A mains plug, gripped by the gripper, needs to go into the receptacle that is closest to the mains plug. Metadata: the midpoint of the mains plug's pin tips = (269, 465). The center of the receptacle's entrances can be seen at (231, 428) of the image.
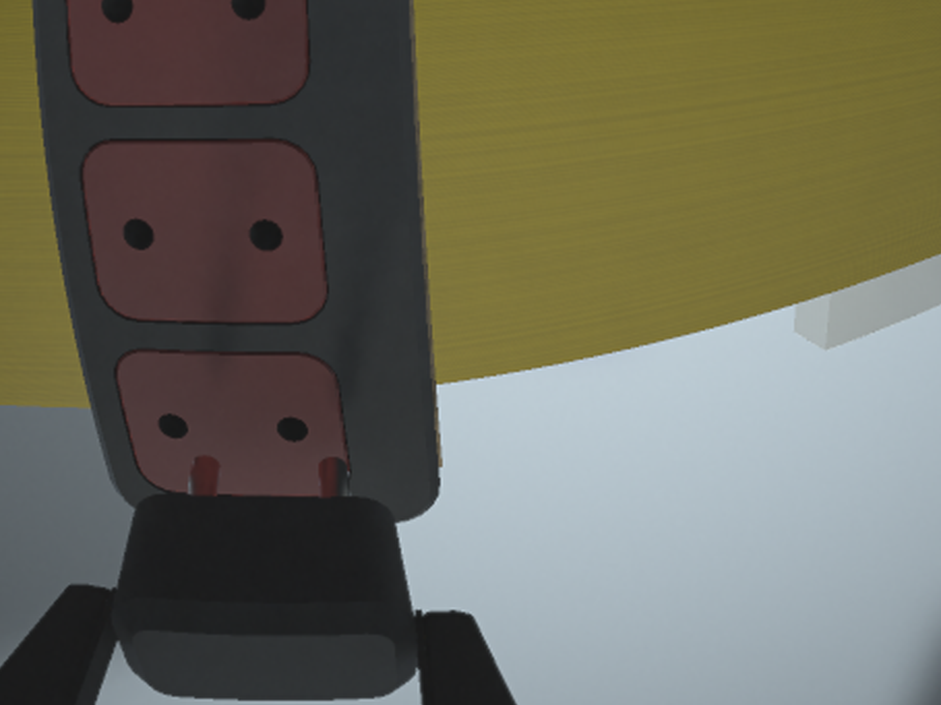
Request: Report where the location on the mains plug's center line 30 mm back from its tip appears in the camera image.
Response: (266, 610)
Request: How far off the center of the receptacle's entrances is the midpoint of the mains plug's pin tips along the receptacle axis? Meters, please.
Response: 0.0047 m
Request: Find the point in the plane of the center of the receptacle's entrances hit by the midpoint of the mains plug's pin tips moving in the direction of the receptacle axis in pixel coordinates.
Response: (272, 448)
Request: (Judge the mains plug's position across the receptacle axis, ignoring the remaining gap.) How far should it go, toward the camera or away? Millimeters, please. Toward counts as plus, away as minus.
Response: +1.5 mm
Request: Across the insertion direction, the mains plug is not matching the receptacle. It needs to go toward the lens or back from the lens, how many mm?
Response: Toward the lens, 1.5 mm.
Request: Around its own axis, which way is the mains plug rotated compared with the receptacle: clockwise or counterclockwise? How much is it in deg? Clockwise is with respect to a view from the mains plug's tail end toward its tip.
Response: Clockwise, 4°
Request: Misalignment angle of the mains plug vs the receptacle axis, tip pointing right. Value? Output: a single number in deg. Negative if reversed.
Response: -6
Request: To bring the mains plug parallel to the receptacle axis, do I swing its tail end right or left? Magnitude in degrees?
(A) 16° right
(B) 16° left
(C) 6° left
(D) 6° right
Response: C
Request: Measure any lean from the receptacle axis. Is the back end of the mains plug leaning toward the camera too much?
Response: No
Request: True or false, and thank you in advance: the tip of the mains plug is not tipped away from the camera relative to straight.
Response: True
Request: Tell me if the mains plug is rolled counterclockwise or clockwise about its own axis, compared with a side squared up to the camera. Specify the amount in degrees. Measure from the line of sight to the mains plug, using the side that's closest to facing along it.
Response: Counterclockwise, 7°
